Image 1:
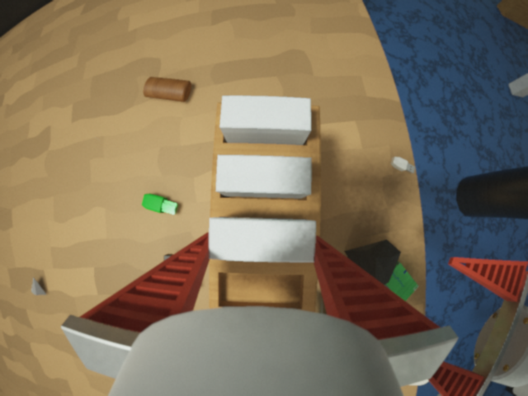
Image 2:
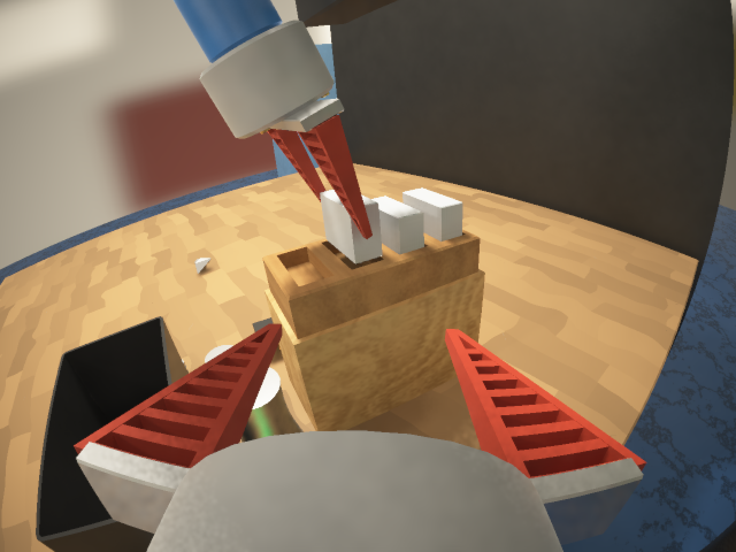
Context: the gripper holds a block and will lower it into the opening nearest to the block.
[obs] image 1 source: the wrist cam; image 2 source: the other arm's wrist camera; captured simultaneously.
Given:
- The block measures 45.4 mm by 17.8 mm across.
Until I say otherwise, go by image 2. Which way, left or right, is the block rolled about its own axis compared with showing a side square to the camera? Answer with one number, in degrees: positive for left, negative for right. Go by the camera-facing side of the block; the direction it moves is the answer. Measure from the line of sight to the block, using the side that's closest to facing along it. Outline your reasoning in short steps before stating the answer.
Across its leading end, its midline runs from [340, 251] to [364, 244]
Square to the camera, that would run from [339, 249] to [365, 246]
So it's rolled about 23° right
Answer: -23
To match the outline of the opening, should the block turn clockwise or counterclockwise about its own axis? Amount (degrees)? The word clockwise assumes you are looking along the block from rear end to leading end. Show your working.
Across its leading end, its midline runs from [340, 251] to [364, 244]
Matched to the opening, that would run from [340, 251] to [364, 244]
So it's rolled about 0°
Answer: 0°
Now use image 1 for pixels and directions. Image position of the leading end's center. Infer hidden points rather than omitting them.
[262, 234]
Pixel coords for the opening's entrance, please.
[262, 237]
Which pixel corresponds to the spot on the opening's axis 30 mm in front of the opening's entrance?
[261, 243]
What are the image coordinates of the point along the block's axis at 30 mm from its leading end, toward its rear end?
[262, 240]
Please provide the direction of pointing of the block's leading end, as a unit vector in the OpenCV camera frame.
[-0.01, 0.06, 1.00]
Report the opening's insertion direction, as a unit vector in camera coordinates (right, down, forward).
[-0.01, 0.06, 1.00]
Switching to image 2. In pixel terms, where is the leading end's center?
[352, 247]
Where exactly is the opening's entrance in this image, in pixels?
[350, 250]
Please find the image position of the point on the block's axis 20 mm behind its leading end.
[349, 218]
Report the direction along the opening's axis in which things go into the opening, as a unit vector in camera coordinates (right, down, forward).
[0.08, 0.87, 0.48]
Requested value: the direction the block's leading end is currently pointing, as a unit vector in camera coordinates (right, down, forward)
[0.08, 0.87, 0.48]
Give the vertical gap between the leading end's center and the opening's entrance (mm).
1.4 mm
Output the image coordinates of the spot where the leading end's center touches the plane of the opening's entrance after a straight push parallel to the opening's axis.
[352, 249]
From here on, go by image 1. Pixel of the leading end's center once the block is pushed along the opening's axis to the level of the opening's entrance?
[262, 234]
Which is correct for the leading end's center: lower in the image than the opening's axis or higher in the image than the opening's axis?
higher
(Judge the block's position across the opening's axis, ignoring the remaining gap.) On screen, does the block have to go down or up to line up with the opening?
Down
